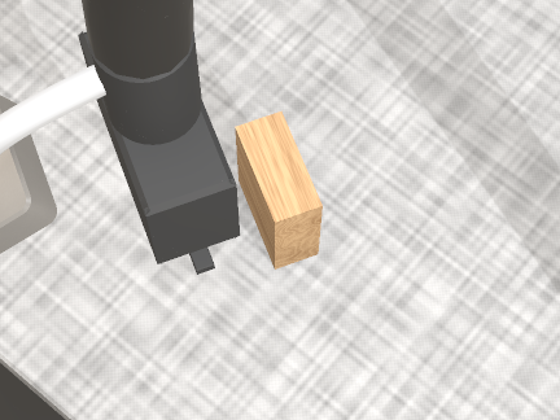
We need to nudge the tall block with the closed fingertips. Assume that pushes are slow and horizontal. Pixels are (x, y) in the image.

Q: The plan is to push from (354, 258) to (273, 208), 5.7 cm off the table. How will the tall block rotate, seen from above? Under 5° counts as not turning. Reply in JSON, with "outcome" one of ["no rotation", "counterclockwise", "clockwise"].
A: {"outcome": "clockwise"}
